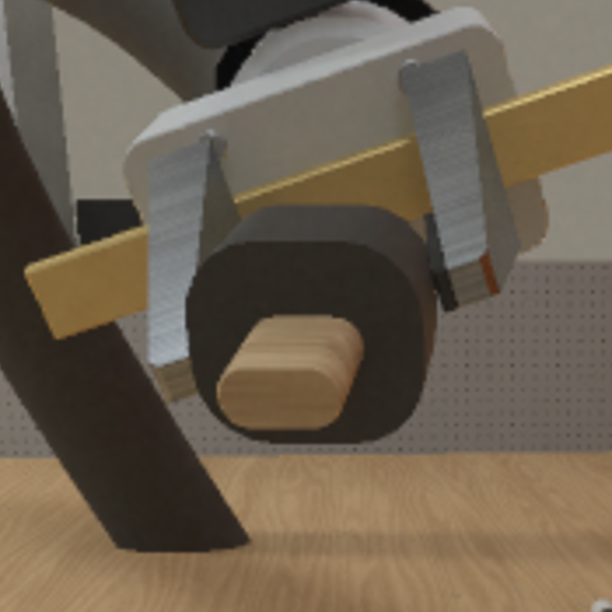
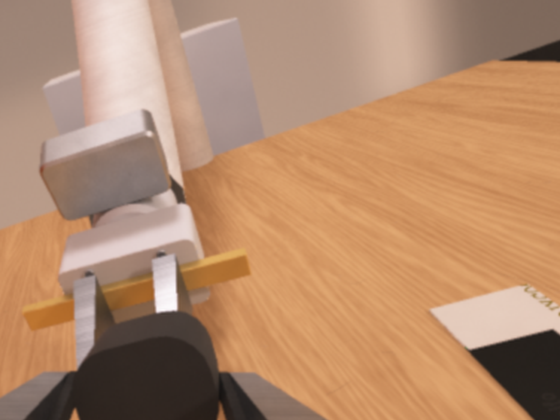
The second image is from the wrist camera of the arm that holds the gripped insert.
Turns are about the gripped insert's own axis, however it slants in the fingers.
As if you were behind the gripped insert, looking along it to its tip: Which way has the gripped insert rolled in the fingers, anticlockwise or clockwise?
anticlockwise
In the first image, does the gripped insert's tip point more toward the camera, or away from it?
toward
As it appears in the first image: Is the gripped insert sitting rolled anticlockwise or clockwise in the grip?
clockwise
